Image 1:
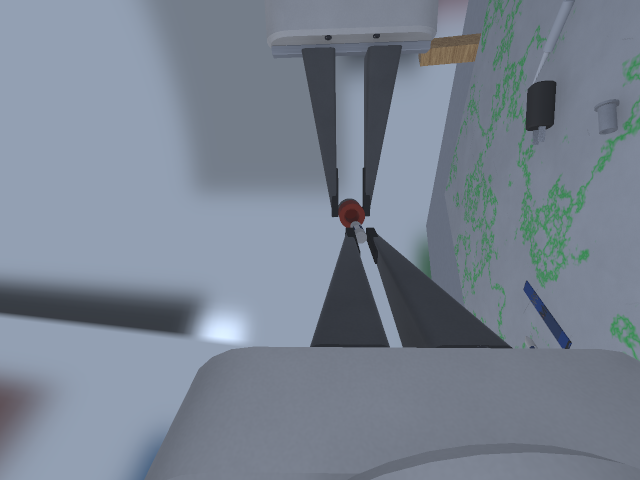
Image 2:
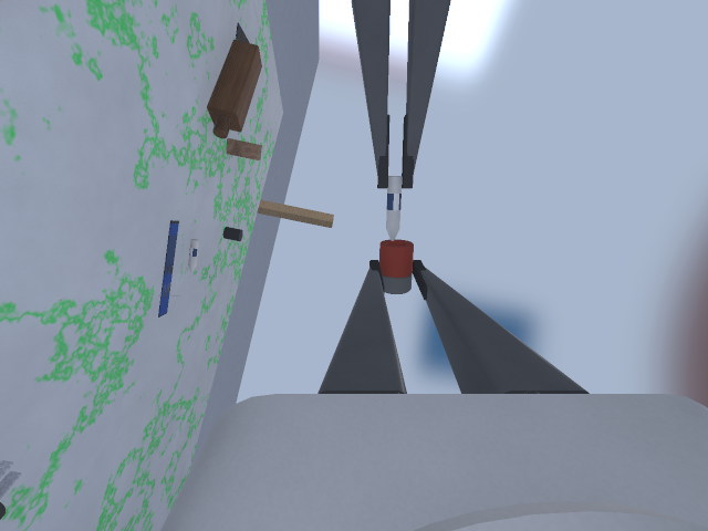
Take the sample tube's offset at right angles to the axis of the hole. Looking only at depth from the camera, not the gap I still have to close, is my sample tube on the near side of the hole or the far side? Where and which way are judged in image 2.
It's on the far side.
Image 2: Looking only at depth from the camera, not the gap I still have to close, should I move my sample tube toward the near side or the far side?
Toward the near side.
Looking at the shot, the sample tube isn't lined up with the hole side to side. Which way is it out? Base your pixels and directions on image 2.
Left
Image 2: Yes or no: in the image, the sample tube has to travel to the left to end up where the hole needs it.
No
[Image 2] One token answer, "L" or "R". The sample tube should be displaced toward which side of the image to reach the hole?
R
